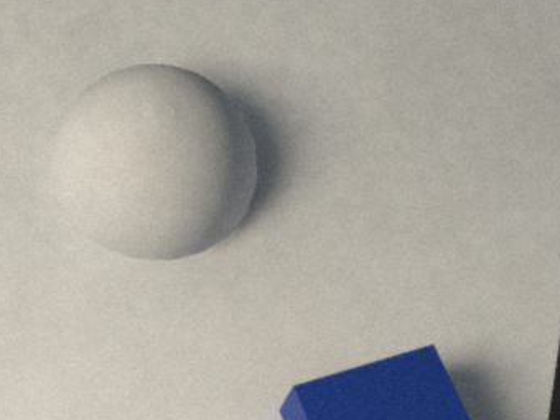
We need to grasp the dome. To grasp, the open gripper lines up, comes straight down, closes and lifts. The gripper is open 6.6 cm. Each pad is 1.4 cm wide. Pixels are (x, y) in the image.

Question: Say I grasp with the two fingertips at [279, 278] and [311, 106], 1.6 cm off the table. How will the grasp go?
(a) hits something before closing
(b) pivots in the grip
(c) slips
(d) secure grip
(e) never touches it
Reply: e
